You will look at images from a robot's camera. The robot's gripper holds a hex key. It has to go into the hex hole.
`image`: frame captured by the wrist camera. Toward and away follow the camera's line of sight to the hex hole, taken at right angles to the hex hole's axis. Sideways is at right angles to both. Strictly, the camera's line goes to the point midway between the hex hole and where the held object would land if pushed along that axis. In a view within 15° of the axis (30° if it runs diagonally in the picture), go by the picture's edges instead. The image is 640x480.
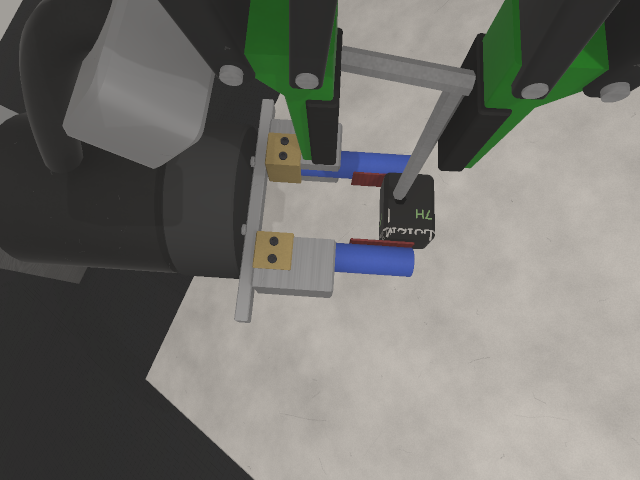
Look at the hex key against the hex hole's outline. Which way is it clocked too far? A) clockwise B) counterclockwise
A
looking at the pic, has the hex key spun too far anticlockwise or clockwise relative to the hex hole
clockwise
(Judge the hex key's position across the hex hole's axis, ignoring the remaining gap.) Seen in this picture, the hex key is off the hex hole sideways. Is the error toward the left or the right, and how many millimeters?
Toward the left, 1.3 mm
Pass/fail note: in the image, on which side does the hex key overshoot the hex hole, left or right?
Left
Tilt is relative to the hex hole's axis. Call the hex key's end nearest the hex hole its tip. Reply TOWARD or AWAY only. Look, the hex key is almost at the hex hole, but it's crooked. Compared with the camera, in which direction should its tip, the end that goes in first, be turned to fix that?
TOWARD
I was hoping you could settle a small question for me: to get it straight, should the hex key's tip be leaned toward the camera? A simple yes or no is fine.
Yes
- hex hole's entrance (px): [400, 198]
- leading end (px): [398, 194]
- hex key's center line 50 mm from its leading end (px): [426, 144]
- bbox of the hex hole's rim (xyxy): [393, 193, 406, 204]
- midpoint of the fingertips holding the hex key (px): [387, 136]
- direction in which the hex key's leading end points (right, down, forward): [0.02, 0.21, 0.98]
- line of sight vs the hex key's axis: 21°
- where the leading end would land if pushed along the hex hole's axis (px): [397, 198]
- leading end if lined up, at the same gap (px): [401, 195]
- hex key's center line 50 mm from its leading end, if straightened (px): [427, 132]
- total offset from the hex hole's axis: 1.3 mm
